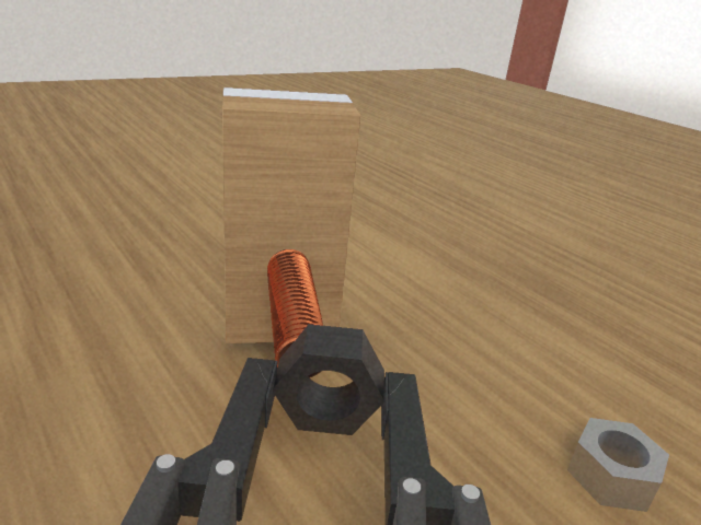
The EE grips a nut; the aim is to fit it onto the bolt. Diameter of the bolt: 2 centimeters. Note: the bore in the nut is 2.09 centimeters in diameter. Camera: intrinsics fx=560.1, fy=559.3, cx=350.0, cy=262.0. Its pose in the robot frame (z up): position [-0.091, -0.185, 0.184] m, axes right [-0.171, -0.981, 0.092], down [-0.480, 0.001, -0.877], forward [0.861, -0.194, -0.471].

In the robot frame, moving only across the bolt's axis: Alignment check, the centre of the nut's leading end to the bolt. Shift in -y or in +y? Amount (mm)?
+y, 9.9 mm
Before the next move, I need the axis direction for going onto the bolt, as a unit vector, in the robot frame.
[1.00, 0.00, 0.00]
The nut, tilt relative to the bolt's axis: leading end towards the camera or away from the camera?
Away
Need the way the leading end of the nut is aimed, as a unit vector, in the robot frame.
[0.98, -0.21, -0.01]
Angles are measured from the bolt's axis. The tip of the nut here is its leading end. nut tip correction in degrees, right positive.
-12
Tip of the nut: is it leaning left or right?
Right.
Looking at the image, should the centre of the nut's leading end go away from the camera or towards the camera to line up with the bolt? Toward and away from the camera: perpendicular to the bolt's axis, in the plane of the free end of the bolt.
Towards
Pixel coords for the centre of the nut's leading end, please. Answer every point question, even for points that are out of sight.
(332, 363)
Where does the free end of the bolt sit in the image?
(302, 359)
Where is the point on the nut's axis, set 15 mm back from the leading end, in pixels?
(328, 392)
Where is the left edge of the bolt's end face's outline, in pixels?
(277, 364)
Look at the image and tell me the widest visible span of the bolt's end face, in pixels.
51 px
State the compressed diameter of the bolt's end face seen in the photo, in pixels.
40 px
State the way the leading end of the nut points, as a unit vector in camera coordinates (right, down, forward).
[0.04, -0.46, 0.89]
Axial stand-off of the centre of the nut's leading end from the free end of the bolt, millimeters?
4.0 mm
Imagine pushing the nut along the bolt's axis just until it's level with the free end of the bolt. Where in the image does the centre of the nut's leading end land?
(330, 356)
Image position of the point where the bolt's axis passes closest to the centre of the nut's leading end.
(304, 366)
